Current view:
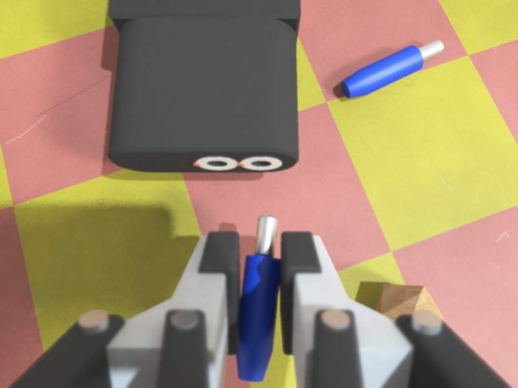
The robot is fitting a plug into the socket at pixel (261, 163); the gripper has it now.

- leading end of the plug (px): [268, 216]
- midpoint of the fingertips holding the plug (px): [260, 270]
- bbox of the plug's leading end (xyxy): [261, 214, 275, 217]
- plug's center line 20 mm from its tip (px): [260, 293]
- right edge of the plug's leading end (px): [275, 217]
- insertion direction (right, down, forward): [0.00, -0.97, 0.25]
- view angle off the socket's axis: 72°
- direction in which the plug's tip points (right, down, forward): [0.11, -0.96, 0.24]
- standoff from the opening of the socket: 16.5 mm
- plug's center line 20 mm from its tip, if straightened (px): [269, 293]
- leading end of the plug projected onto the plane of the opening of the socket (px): [268, 157]
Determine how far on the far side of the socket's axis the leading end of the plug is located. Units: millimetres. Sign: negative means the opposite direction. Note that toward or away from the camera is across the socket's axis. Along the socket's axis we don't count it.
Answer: -5.2
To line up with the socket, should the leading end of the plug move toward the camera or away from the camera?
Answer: away
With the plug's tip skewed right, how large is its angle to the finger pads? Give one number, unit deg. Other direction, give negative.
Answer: 7
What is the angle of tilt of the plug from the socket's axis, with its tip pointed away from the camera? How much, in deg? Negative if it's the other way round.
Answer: 0
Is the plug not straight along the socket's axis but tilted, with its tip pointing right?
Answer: yes
